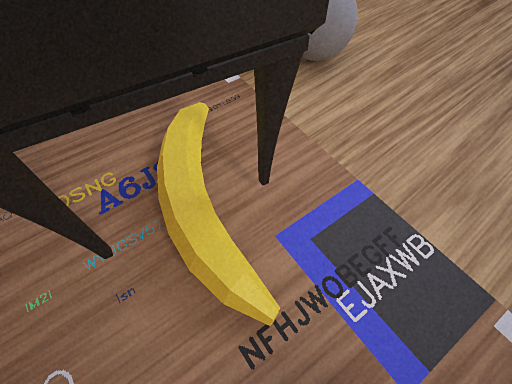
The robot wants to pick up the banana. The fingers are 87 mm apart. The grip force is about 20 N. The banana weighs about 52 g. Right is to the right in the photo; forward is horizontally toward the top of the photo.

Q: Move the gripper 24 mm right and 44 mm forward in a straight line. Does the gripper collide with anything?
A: Yes.
